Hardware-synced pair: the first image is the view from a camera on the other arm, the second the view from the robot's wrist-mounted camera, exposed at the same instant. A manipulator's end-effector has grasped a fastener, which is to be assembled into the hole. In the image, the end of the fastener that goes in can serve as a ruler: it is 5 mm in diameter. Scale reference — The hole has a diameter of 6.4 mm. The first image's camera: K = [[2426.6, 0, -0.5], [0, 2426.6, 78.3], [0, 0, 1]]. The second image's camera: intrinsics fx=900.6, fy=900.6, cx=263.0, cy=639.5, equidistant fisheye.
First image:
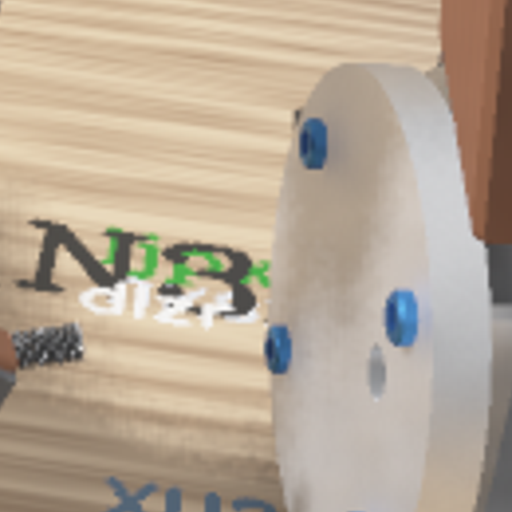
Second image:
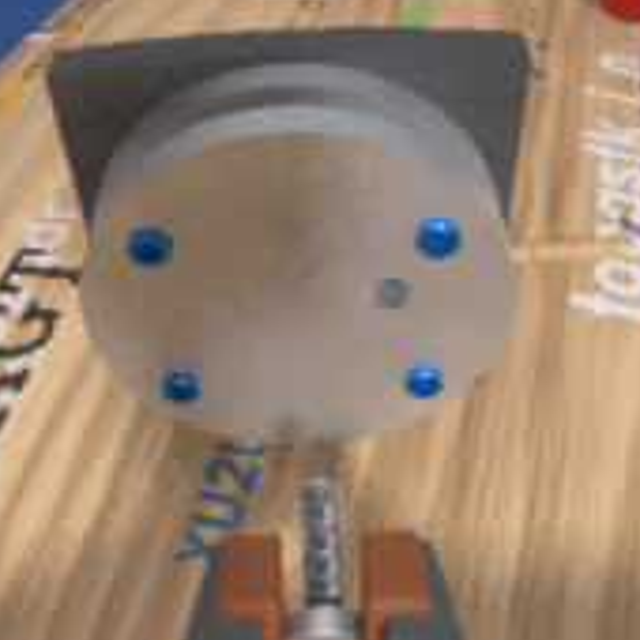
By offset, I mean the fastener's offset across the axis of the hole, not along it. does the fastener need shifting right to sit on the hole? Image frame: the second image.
yes
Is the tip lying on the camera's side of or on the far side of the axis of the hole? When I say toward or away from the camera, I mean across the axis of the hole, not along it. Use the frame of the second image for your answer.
Far side
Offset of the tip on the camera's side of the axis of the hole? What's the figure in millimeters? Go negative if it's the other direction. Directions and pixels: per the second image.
-2.7
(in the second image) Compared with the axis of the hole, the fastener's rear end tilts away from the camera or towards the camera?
Away
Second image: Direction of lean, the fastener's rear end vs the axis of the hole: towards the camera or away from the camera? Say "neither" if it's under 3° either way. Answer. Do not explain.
Away
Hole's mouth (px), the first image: (376, 372)
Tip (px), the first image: (81, 341)
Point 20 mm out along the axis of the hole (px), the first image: (206, 372)
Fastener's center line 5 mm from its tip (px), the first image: (38, 347)
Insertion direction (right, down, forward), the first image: [0.99, 0.02, 0.16]
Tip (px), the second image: (319, 487)
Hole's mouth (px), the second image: (390, 294)
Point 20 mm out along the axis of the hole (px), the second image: (399, 396)
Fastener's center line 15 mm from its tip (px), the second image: (322, 599)
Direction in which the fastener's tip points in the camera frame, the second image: [-0.01, -0.97, 0.26]
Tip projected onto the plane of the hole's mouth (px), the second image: (315, 310)
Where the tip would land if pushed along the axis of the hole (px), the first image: (347, 343)
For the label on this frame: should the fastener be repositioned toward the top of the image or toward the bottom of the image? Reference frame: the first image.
Bottom
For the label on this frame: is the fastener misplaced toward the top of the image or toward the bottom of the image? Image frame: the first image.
Top
